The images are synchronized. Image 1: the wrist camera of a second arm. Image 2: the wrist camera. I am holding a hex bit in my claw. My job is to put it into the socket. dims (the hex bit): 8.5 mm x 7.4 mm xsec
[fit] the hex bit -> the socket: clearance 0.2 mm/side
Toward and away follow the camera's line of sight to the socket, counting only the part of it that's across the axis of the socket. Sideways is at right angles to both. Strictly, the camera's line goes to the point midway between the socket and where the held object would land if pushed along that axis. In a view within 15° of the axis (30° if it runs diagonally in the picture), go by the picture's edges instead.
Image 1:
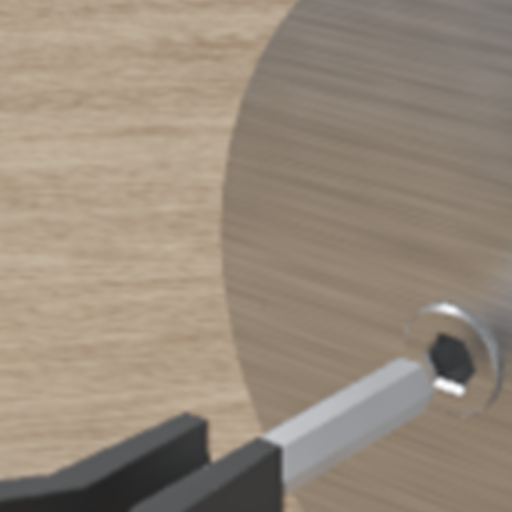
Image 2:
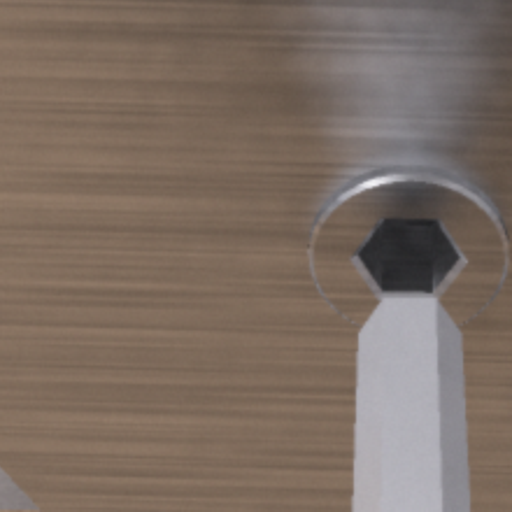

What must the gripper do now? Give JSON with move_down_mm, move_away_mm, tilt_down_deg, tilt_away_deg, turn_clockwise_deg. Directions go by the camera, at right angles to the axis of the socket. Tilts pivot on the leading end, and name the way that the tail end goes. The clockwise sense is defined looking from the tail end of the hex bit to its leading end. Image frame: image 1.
{"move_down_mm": -0.1, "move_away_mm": -0.1, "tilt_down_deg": 0, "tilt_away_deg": 0, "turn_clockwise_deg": 2}
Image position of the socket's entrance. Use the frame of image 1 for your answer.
[448, 361]
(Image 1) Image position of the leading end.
[414, 383]
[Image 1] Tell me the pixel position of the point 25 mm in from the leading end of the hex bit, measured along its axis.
[307, 446]
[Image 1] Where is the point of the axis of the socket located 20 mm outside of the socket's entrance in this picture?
[368, 409]
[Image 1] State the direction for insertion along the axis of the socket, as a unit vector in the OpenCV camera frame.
[0.62, -0.20, 0.76]
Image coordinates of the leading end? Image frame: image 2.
[409, 329]
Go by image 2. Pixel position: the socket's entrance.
[408, 260]
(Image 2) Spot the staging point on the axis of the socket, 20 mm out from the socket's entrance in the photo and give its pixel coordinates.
[410, 423]
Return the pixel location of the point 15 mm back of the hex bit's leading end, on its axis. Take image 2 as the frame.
[411, 462]
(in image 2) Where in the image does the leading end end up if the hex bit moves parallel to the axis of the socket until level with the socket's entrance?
[409, 261]
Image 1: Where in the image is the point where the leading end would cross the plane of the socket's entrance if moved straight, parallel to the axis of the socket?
[448, 362]
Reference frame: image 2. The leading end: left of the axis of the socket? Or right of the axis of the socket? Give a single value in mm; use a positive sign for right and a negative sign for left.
0.0
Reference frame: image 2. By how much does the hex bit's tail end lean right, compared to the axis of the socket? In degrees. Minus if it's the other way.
0
